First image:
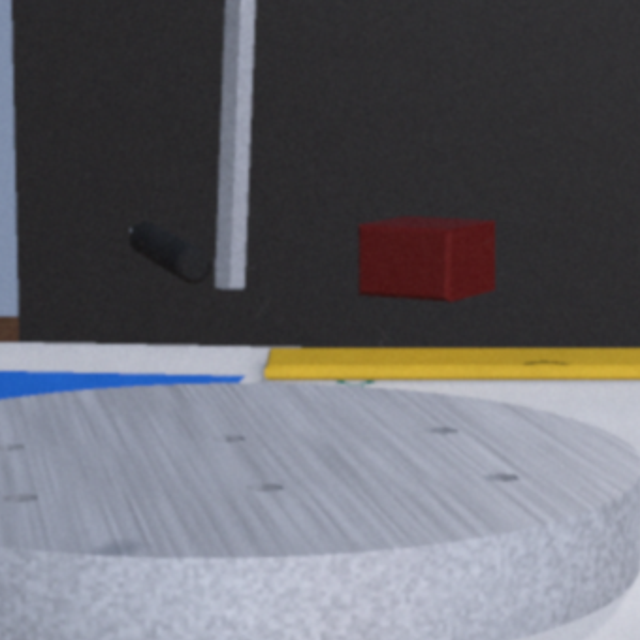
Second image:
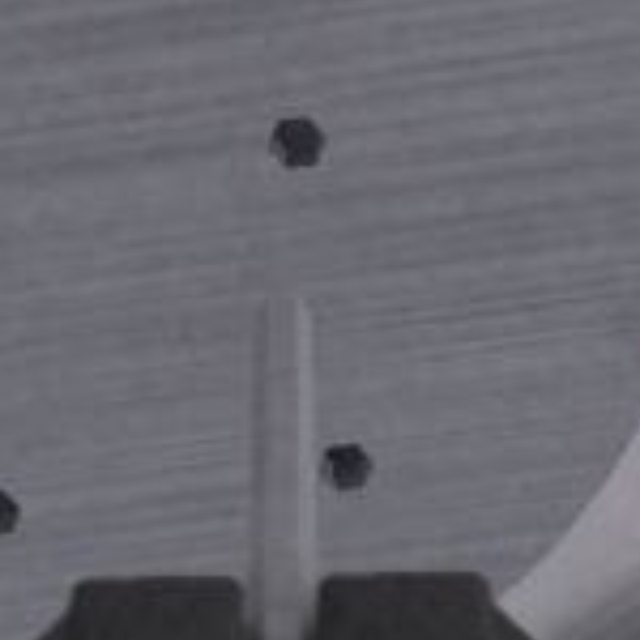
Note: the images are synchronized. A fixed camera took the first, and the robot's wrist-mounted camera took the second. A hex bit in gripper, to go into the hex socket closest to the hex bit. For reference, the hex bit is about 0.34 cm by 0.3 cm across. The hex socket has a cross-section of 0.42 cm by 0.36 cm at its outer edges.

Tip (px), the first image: (229, 287)
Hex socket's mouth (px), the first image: (264, 487)
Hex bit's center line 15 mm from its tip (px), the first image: (235, 141)
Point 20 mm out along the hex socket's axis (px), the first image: (263, 296)
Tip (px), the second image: (283, 311)
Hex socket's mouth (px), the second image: (296, 143)
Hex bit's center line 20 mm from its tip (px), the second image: (282, 442)
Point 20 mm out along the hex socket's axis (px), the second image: (301, 255)
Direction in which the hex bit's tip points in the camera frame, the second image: [-0.01, -0.35, 0.94]
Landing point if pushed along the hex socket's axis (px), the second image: (280, 190)
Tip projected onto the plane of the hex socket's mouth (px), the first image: (231, 485)

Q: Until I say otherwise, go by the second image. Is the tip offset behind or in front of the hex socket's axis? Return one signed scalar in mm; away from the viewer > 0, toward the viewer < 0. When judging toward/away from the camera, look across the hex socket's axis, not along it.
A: 3.4

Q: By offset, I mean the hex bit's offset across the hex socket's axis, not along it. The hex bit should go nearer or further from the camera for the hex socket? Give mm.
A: Nearer, 3.4 mm.

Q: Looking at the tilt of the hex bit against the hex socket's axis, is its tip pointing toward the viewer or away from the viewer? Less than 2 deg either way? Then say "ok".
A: Away

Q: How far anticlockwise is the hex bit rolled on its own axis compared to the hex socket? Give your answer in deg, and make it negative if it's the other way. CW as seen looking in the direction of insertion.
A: -7.3

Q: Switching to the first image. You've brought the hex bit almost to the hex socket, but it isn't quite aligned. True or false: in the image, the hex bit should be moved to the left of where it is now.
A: False

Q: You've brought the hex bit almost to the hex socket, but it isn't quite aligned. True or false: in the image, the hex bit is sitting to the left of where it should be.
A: True

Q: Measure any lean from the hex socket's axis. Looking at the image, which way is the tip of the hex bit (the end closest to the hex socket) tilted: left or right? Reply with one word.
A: left
